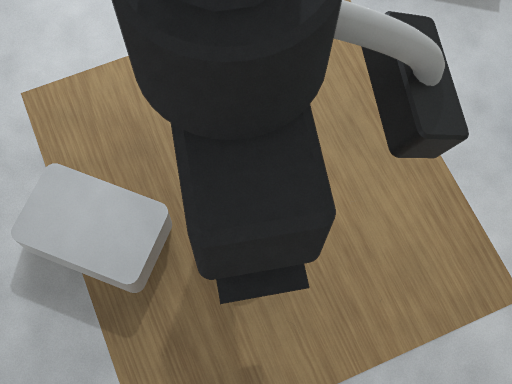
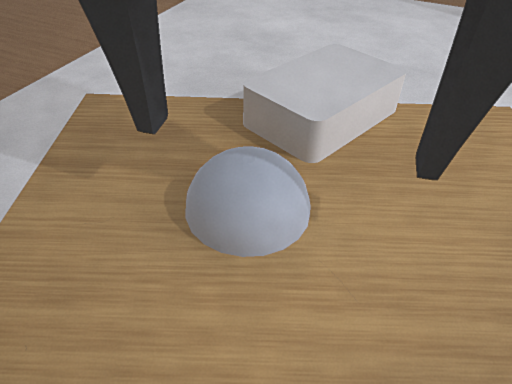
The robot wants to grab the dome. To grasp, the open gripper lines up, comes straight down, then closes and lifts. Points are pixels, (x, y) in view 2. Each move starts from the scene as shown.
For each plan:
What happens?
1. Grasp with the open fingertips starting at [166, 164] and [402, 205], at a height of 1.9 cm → It slips out of the fingers as they lift.
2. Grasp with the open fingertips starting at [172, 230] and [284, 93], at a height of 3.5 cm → The fingers miss it, and close on air.
